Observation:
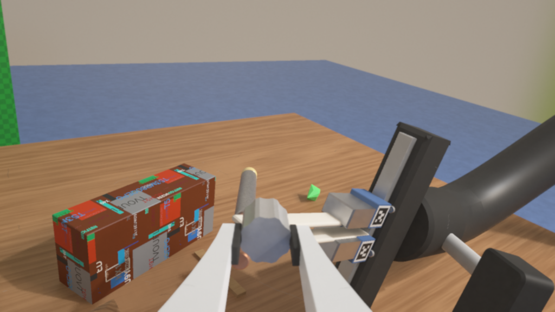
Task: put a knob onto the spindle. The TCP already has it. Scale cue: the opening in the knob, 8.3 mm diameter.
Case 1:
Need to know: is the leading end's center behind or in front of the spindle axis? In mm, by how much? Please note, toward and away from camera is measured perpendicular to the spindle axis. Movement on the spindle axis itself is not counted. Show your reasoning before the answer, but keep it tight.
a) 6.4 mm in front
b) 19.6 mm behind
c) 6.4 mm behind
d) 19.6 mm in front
Leading end at (265, 218), spindle at (239, 261)
Gap along the axis ≈ 0.2 mm
Pushed straight on, it lands at (265, 218)
Its miss has a component of 44.5 px toward the viewer
Scale that way ≈ 2.27 px/mm
Offset = 44.5 / 2.27 = 19.6 mm
=> d

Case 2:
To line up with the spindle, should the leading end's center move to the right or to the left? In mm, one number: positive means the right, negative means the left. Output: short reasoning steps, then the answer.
Leading end at (265, 218), spindle at (239, 261)
Gap along the axis ≈ 0.2 mm
Pushed straight on, it lands at (265, 218)
Its miss has a component of 23.0 px to the right
Scale that way ≈ 2.46 px/mm
Offset = 23.0 / 2.46 = 9.3 mm
=> -9.3

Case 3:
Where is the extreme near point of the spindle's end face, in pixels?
(240, 254)

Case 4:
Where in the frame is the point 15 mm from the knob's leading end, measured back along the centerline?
(265, 234)

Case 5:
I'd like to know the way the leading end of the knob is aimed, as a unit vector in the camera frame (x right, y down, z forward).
[-0.04, -0.25, 0.97]
